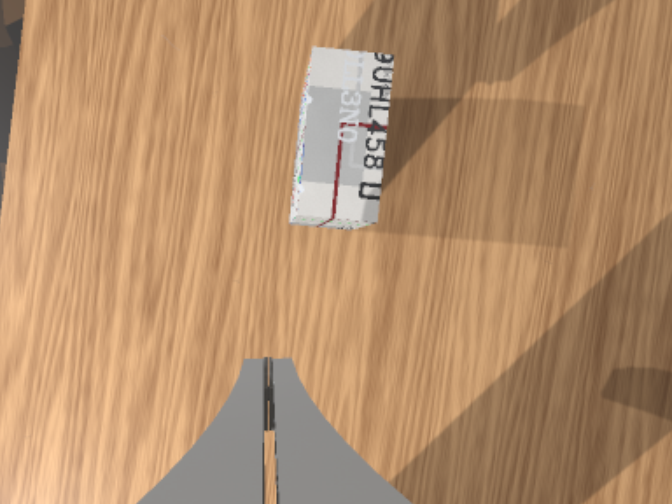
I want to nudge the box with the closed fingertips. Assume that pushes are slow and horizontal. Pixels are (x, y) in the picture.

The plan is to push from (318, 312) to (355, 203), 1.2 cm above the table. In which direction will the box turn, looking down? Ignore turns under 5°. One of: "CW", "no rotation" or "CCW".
CCW
